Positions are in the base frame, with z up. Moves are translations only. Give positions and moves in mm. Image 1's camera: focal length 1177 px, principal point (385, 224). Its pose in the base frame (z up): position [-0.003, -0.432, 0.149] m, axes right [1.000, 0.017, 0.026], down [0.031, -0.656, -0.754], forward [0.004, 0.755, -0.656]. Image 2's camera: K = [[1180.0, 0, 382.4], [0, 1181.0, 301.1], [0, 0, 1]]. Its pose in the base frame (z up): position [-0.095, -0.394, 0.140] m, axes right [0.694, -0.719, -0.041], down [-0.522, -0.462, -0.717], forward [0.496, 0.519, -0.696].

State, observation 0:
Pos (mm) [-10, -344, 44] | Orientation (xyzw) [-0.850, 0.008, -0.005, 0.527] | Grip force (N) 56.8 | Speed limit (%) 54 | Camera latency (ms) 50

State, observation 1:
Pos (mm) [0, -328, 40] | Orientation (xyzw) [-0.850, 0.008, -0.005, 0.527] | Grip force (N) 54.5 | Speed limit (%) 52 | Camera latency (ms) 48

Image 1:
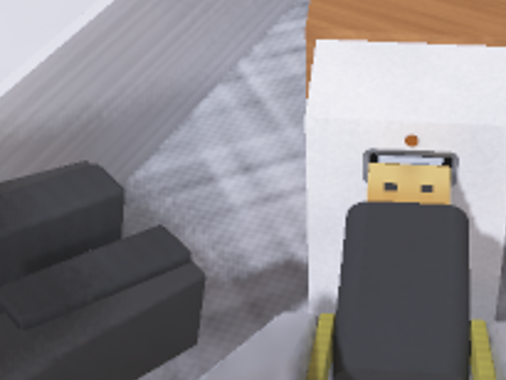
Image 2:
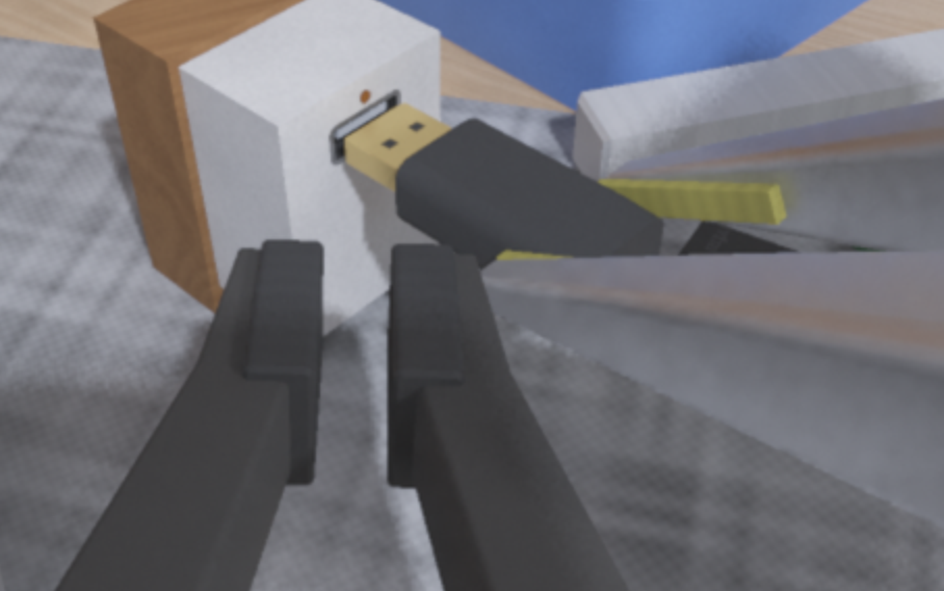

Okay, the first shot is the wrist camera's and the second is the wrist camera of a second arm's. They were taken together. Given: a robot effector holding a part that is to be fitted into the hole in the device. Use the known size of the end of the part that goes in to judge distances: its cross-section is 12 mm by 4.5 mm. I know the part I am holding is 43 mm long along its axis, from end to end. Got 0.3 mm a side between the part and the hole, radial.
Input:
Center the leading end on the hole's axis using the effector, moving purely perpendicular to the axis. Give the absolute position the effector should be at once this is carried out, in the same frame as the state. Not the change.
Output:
[0, -328, 40]
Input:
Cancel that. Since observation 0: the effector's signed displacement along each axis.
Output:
[10, 16, -4]
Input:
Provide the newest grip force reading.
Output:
54.5 N
